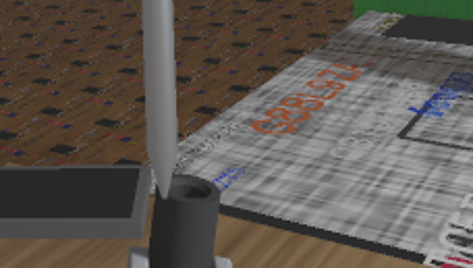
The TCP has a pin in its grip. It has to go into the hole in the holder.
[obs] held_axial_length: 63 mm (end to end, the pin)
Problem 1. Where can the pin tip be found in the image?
[164, 198]
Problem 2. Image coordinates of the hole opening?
[188, 188]
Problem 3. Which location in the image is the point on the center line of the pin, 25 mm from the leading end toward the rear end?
[158, 33]
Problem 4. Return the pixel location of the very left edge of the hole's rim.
[170, 185]
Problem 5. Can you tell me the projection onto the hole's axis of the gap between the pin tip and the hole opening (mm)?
0.6 mm
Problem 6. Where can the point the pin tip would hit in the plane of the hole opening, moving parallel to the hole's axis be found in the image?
[163, 201]
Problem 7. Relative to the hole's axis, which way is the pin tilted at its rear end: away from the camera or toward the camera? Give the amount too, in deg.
away, 8 degrees
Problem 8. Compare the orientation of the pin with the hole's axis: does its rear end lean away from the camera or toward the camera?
away
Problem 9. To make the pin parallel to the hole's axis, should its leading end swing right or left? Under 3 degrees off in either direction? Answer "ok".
left
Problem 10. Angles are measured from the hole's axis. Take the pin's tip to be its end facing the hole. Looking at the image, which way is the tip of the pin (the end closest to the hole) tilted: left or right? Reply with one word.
right
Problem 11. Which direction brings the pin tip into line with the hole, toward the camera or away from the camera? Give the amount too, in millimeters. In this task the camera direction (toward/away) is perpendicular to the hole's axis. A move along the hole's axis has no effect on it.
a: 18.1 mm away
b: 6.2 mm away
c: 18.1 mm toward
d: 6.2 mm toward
b
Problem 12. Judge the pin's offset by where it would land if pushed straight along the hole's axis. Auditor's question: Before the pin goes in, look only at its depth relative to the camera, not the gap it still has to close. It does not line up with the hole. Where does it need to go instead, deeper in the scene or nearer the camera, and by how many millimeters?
Deeper in the scene, 6.2 mm
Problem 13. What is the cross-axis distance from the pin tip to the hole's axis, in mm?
7.1 mm
